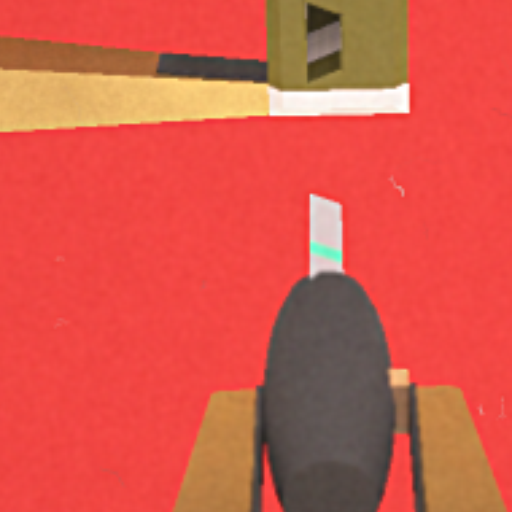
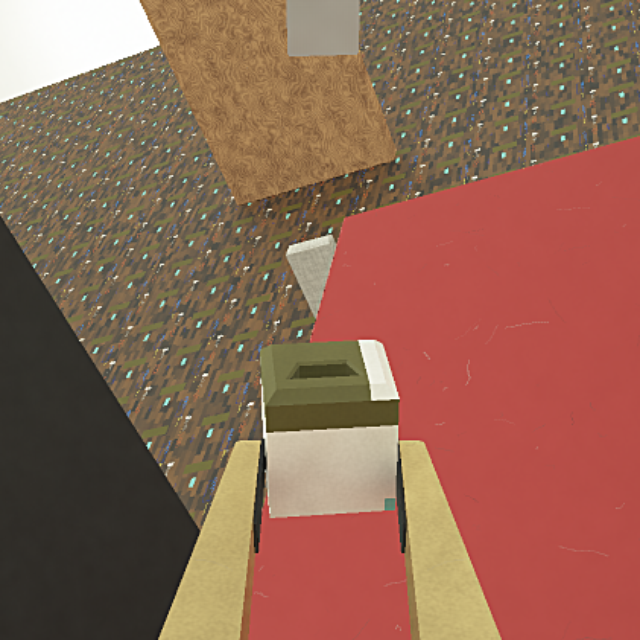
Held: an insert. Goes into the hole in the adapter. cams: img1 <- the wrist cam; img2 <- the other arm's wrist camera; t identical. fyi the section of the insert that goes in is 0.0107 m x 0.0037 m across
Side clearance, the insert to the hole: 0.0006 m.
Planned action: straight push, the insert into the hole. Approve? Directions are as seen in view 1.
Yes. It's lined up and straight, so push it straight in.
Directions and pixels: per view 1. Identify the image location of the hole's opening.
(323, 44)
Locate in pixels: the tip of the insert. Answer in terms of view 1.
(326, 230)
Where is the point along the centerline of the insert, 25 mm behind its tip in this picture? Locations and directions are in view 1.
(328, 342)
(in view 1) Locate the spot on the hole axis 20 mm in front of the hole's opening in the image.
(324, 105)
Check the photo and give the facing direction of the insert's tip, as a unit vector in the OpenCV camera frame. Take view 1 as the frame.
[0.01, -0.58, 0.81]
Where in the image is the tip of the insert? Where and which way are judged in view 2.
(322, 52)
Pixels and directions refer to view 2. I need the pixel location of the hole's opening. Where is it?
(324, 368)
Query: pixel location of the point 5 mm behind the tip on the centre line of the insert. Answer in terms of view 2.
(321, 17)
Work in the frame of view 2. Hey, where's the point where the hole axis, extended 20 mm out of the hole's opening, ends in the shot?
(323, 265)
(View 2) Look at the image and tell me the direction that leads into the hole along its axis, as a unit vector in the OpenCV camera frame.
[0.00, 0.84, 0.54]
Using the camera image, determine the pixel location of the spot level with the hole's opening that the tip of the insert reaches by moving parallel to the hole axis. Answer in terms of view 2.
(324, 368)
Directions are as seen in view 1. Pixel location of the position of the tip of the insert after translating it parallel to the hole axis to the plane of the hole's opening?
(323, 44)
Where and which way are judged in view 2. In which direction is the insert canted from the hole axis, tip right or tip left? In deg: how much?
0°
